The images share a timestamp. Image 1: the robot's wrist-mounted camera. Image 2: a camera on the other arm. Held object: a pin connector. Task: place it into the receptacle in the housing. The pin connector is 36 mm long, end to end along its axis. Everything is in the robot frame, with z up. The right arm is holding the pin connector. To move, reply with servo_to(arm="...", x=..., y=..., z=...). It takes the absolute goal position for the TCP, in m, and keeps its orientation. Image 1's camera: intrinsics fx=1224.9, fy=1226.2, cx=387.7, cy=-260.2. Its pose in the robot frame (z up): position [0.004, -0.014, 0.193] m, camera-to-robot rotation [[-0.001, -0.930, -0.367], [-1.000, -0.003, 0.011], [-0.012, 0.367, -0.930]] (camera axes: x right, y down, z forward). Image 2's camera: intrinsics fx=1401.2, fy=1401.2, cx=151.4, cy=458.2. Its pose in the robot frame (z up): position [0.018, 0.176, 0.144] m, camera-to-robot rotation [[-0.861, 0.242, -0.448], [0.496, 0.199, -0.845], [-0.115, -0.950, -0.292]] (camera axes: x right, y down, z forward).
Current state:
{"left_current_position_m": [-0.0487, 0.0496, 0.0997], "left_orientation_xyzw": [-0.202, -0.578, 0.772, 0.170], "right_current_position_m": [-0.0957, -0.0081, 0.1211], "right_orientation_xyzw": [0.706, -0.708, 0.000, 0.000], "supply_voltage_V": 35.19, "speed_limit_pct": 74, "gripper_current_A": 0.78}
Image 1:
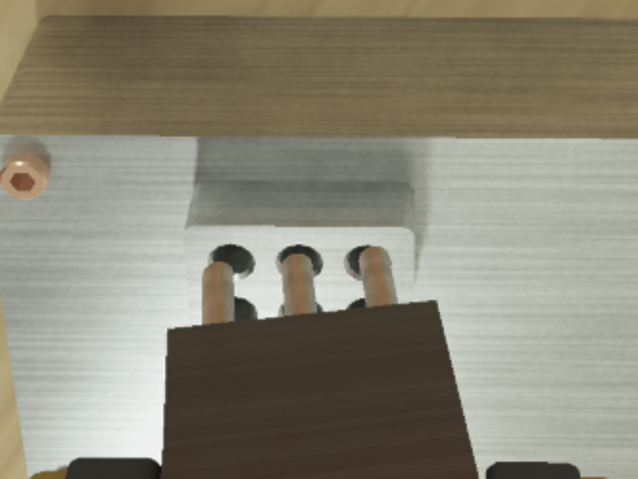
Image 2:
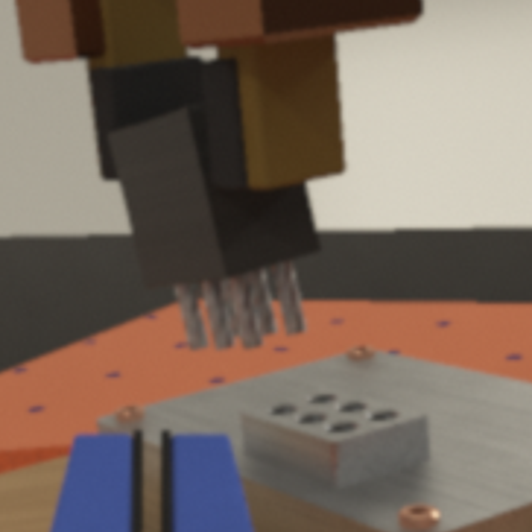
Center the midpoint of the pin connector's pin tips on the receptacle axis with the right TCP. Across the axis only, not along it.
servo_to(arm="right", x=-0.1095, y=-0.0069, z=0.1211)
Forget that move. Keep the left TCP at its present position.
servo_to(arm="left", x=-0.0487, y=0.0496, z=0.0997)
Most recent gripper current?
0.78 A
